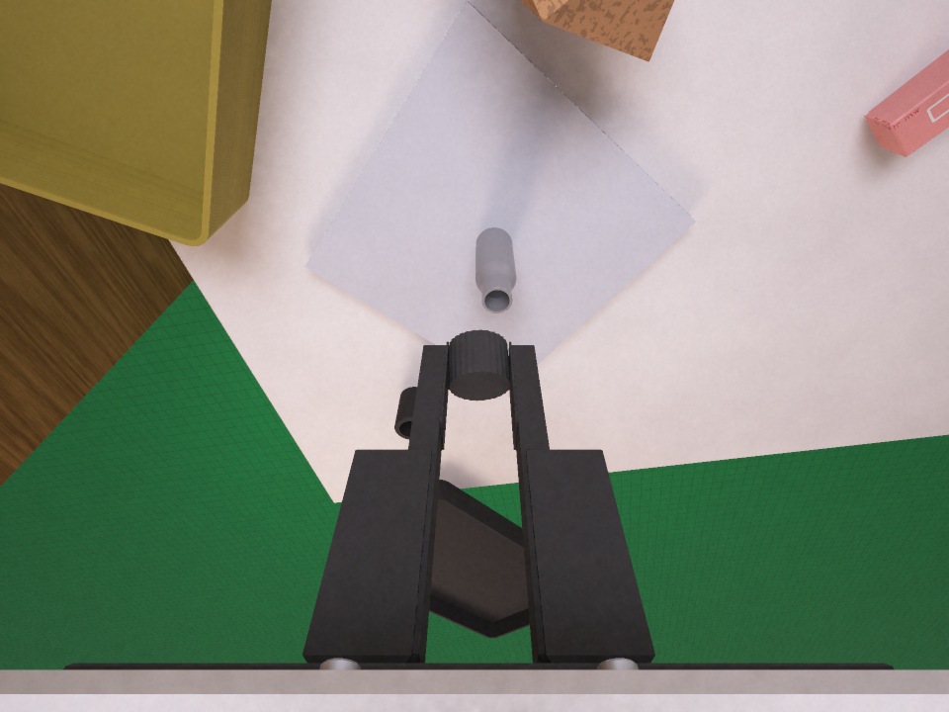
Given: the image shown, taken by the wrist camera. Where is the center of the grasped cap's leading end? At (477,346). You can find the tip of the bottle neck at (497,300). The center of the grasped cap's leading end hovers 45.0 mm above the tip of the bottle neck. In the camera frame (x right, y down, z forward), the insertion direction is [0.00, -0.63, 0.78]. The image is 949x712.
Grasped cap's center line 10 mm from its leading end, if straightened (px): (477,368)
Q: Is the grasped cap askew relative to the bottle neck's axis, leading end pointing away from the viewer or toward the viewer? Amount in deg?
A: 20 degrees toward
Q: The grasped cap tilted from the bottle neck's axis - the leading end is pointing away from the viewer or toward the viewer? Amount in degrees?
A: 20 degrees toward
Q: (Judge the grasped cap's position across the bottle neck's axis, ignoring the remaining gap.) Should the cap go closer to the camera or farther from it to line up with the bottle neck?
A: Farther
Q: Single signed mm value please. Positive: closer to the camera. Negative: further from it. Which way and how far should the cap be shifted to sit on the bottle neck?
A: -12.7
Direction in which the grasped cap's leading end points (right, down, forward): [-0.04, -0.86, 0.52]
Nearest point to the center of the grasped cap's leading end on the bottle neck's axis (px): (501,379)
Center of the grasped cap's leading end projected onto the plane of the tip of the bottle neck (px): (478,271)
